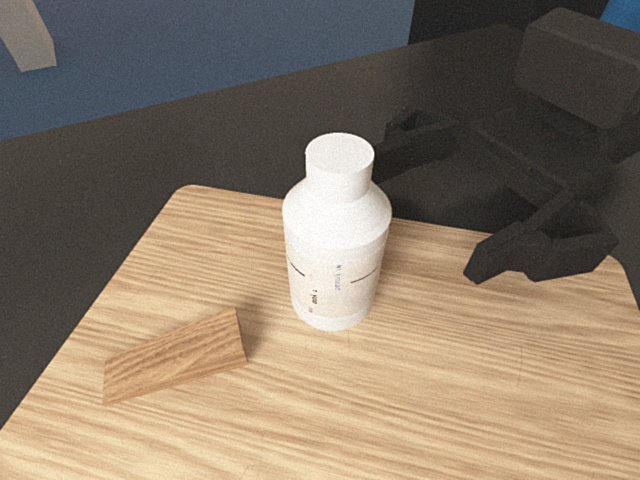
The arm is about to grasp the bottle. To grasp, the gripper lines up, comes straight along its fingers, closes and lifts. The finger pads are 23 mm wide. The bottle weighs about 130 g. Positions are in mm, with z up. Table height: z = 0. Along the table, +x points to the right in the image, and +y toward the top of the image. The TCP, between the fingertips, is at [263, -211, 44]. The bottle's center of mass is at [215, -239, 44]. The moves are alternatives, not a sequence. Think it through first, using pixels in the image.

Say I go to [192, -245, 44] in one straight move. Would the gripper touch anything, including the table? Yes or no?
Path of the gripper's tip: [415, 211] to [291, 257]
Height above the table: 44 mm to 44 mm
Nothing is in the way.
Answer: No

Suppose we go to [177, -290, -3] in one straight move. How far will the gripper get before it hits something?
Path of the gripper's tip: [415, 211] to [265, 375]
Height above the table: 44 mm to -3 mm
After 28 mm, the body of the gripper hits the table at [511, 206].
Answer: About 28 mm

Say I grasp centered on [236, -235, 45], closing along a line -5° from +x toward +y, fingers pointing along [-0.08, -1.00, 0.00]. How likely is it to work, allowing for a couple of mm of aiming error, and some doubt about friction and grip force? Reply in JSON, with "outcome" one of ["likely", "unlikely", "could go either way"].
Open fingertips: [298, 236] and [453, 246]
Their height above the table: 45 mm
Way in: a finger hits the bottle at [299, 208].
Answer: {"outcome": "unlikely"}
